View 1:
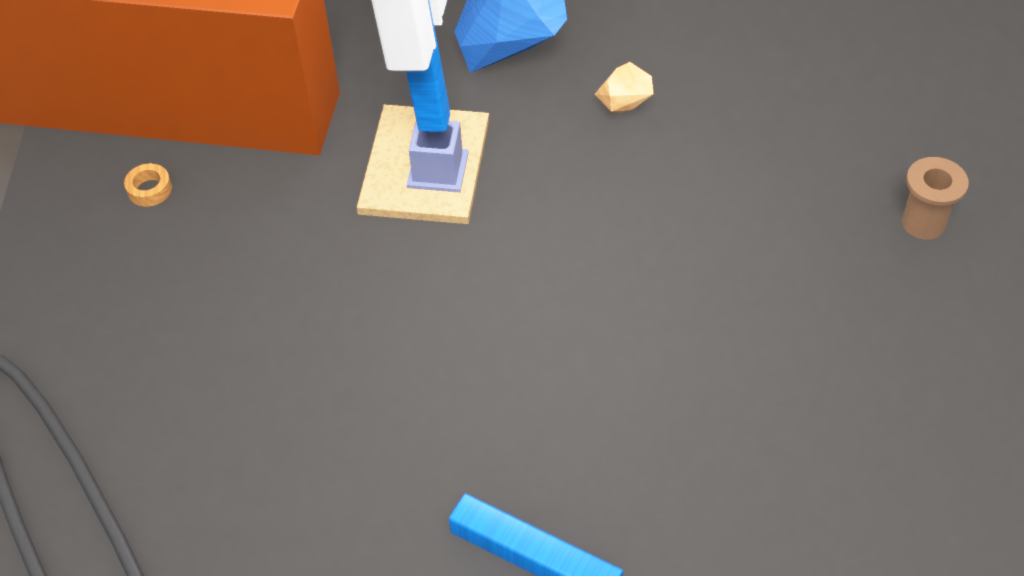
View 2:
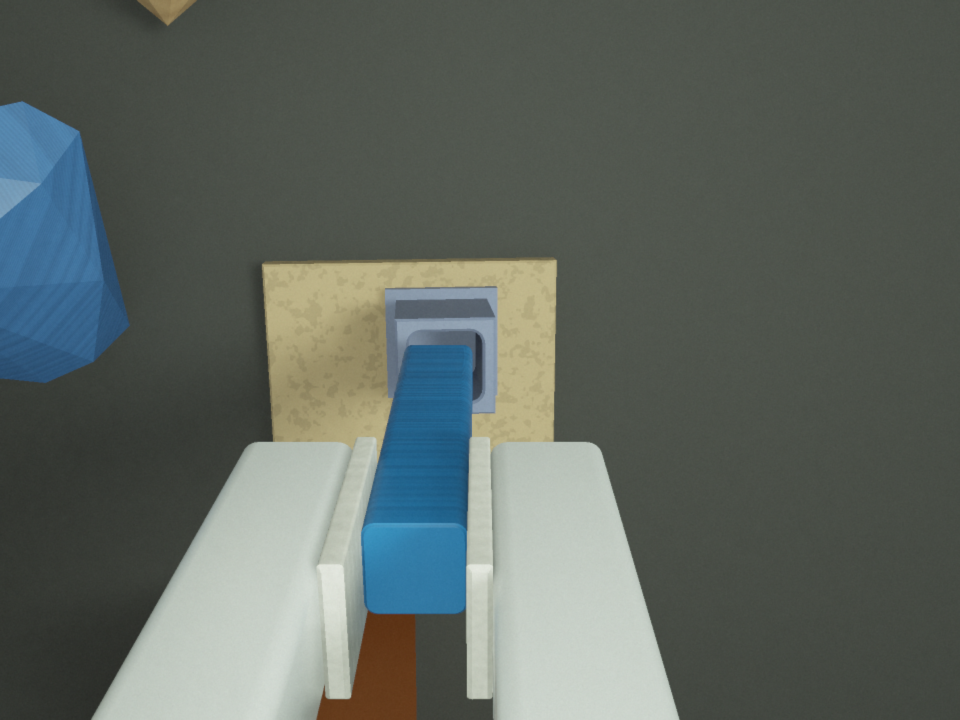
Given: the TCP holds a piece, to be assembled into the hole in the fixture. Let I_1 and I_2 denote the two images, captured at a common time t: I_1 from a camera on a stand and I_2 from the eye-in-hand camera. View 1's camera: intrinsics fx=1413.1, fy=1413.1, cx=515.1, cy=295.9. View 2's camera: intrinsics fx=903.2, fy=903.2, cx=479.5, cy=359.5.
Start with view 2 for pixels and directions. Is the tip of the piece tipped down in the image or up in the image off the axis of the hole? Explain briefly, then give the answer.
Tip at [438, 376]
50 mm back along its center line: [419, 535]
If it were straight, that would be at [453, 496]
The difference has a component of 39.4 px down in the image
At about 8.35 px/mm, that's 39.4 / 8.35 = 4.7 mm
Its back end leans asin(4.7 / 50) = 5° that way, so its tip points up in the image
Final answer: Up

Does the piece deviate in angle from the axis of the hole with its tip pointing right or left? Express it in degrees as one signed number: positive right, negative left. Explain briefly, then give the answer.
Tip at [438, 376]
50 mm back along its center line: [419, 535]
If it were straight, that would be at [453, 496]
The difference has a component of 34.6 px left
At about 9.02 px/mm, that's 34.6 / 9.02 = 3.8 mm
Its back end leans asin(3.8 / 50) = 4° that way, so its tip points right
Final answer: 4

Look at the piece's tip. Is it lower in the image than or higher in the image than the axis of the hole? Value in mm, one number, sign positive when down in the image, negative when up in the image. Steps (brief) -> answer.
Tip at [438, 376], hole at [446, 367]
Gap along the axis ≈ 5.7 mm
Pushed straight in, it lands at [437, 367]
Its miss has a component of 0.6 px up in the image
Scale that way ≈ 5.69 px/mm
Offset = 0.6 / 5.69 = 0.1 mm
Final answer: -0.1
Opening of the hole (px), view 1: [434, 135]
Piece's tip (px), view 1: [434, 122]
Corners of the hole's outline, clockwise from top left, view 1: [421, 122], [453, 124], [448, 148], [415, 145]
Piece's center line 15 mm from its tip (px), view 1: [428, 91]
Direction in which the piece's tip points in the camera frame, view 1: [0.11, 0.66, 0.74]
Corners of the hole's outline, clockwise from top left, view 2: [408, 332], [482, 331], [482, 401], [410, 403]
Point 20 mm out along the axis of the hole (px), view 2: [451, 402]
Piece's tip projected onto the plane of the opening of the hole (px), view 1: [435, 132]

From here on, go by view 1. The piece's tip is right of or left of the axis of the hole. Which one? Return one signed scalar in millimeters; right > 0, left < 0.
0.5

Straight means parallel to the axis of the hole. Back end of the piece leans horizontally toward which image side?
Left
